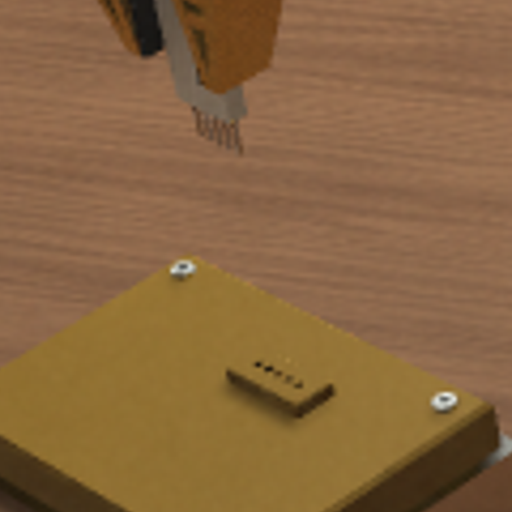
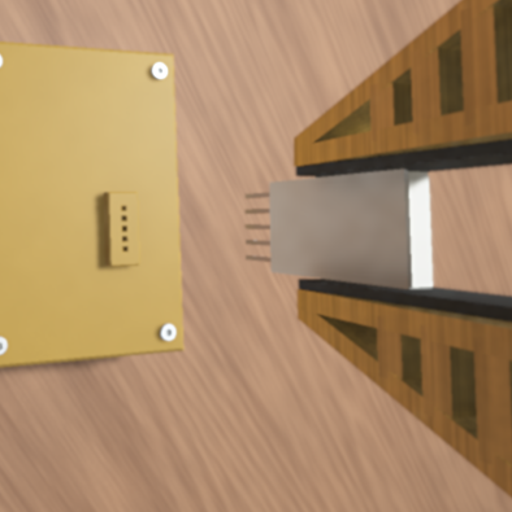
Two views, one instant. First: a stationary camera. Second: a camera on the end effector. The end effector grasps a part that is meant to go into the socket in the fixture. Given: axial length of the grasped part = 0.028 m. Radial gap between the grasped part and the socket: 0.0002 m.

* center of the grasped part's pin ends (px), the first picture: (221, 145)
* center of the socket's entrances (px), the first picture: (278, 374)
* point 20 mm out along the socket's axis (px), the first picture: (255, 273)
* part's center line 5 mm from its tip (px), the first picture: (215, 118)
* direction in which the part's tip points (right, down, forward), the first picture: [0.20, 0.81, 0.55]
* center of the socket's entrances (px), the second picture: (124, 228)
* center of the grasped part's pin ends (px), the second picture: (247, 226)
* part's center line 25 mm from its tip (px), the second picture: (392, 228)
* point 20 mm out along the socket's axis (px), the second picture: (169, 229)
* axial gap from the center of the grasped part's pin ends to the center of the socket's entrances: 44.2 mm
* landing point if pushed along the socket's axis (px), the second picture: (122, 225)
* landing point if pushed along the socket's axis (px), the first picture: (273, 373)
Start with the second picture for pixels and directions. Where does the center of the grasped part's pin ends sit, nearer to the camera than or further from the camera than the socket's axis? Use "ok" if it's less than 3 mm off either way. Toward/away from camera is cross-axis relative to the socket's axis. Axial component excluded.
ok
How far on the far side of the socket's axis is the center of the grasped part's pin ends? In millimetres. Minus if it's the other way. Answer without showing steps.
-0.5
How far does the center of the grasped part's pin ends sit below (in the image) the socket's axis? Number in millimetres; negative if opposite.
-0.9
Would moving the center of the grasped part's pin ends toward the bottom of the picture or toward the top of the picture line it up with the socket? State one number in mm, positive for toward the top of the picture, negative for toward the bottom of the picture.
-0.9
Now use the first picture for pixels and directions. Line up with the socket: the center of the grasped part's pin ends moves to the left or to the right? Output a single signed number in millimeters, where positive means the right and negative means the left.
0.8
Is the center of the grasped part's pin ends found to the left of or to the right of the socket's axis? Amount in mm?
left, 0.8 mm
